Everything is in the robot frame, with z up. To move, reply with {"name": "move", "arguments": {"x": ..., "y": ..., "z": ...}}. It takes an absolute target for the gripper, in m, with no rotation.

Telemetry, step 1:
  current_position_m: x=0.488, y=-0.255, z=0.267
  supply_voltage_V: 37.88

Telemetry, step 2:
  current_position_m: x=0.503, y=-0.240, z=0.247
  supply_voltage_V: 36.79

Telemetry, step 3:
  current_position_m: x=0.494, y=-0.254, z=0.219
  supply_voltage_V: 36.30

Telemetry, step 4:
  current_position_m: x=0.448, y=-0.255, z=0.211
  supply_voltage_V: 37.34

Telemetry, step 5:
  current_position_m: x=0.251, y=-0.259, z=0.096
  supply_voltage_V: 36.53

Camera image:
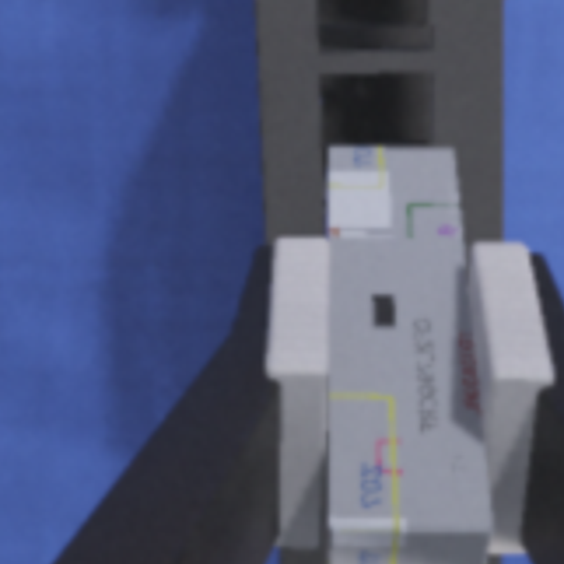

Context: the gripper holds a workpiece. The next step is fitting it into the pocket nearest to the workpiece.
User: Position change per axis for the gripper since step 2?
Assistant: x=-0.252, y=-0.019, z=-0.151
